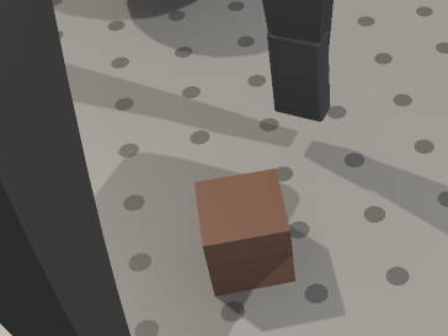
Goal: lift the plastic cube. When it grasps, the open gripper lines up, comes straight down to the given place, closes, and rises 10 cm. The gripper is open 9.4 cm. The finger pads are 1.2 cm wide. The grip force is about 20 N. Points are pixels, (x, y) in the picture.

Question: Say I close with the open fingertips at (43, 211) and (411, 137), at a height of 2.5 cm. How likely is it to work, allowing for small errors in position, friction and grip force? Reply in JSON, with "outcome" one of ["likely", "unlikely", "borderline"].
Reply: {"outcome": "unlikely"}
